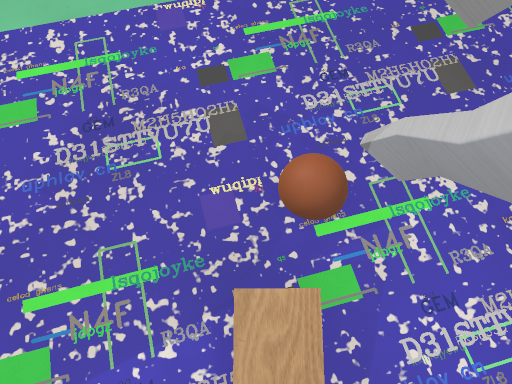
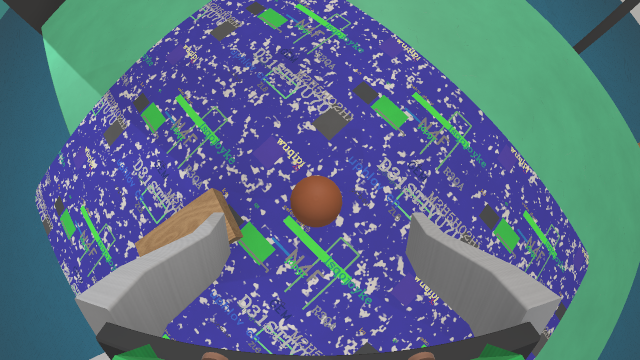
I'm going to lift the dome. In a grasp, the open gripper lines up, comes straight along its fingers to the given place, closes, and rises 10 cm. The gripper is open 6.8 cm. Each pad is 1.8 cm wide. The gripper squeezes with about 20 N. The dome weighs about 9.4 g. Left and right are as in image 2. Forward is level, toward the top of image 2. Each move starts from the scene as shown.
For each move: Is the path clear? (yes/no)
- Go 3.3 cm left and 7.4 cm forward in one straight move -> yes
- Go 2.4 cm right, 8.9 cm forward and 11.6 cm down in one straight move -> no
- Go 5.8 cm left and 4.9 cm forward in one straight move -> yes
